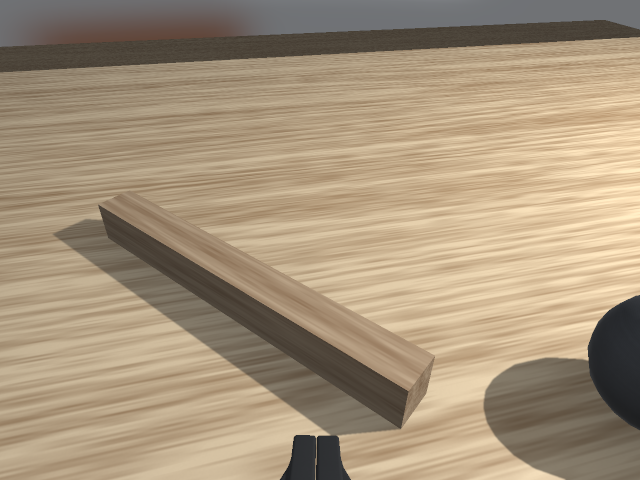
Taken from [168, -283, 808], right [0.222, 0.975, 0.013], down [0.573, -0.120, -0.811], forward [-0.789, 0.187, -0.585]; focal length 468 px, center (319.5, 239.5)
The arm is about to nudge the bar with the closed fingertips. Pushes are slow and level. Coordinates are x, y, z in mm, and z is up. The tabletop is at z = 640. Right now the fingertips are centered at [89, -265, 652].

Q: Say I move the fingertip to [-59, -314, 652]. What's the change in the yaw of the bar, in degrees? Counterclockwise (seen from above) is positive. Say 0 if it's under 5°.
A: -8

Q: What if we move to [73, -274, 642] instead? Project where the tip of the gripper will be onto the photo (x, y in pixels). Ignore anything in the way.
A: [283, 449]
